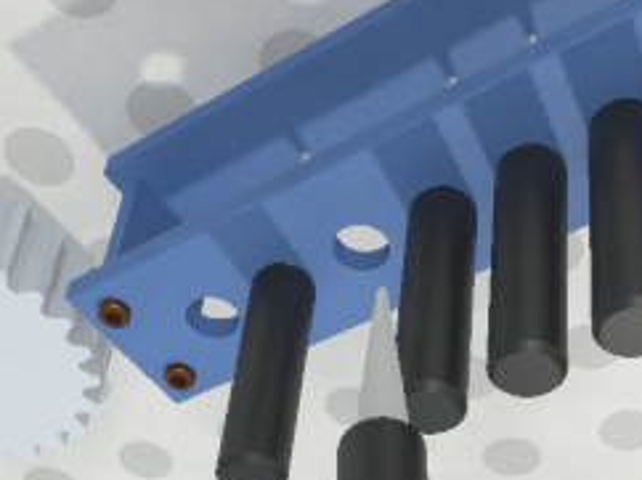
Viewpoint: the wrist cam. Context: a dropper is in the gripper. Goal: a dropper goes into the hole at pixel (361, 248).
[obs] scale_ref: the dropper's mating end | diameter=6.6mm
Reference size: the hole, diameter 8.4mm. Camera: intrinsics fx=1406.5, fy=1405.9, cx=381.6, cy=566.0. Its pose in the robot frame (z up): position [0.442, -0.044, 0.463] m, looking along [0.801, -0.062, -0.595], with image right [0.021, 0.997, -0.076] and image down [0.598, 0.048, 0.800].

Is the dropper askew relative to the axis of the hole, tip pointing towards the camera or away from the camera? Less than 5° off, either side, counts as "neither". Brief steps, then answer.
Tip at (382, 291)
30 mm back along its center line: (382, 444)
If it were straight, that would be at (361, 475)
The difference has a component of 30.5 px towards the camera
At about 5.95 px/mm, that's 30.5 / 5.95 = 5.1 mm
Its back end leans asin(5.1 / 30) = 10° that way, so its tip points away from the camera
So: away
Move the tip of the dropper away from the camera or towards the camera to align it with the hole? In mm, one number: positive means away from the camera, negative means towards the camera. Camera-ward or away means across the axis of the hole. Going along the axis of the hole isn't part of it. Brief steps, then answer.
Tip at (382, 291), hole at (361, 248)
Gap along the axis ≈ 25.0 mm
Pushed straight in, it lands at (396, 164)
Its miss has a component of 87.3 px towards the camera
Scale that way ≈ 5.74 px/mm
Offset = 87.3 / 5.74 = 15.2 mm
So: 15.2
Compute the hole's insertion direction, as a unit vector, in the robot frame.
[0.00, 0.00, -1.00]
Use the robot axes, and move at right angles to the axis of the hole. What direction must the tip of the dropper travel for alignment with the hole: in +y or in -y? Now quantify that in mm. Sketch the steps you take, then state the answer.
Move right ≈ -3.4 mm, along [0.12, 0.99, 0.00]
Move away from the camera ≈ 15.2 mm, along [0.99, -0.12, 0.00]
y: -3.4 × 0.99 + 15.2 × -0.12 = -5.2 mm
So: -y, 5.2 mm
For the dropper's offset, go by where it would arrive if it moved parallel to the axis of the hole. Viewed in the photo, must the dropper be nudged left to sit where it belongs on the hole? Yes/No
Yes
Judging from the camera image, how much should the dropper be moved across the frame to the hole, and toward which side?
3.4 mm toward the left
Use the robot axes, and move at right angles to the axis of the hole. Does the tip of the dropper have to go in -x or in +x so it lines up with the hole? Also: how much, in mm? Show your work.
Move right ≈ -3.4 mm, along [0.12, 0.99, 0.00]
Move away from the camera ≈ 15.2 mm, along [0.99, -0.12, 0.00]
x: -3.4 × 0.12 + 15.2 × 0.99 = 14.6 mm
So: +x, 14.6 mm
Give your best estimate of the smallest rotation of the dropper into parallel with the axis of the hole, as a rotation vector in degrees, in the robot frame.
[4, 9, 0]
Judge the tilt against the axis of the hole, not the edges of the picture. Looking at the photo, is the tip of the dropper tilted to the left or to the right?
To the left.
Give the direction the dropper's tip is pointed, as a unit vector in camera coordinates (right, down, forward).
[0.00, -0.69, 0.72]
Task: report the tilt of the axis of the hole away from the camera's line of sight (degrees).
41°
